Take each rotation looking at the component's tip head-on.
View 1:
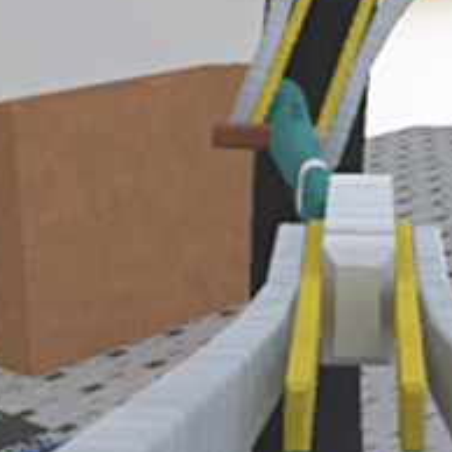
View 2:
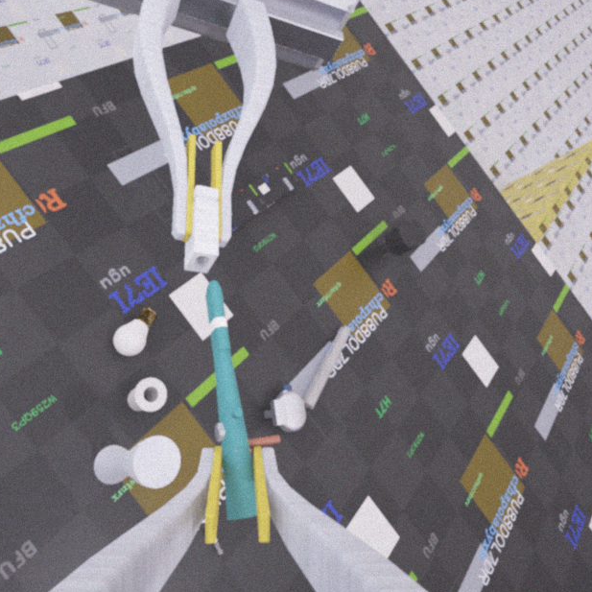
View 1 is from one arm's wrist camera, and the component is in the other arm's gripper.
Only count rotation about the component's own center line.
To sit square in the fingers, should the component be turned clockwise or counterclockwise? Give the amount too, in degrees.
17 deg clockwise
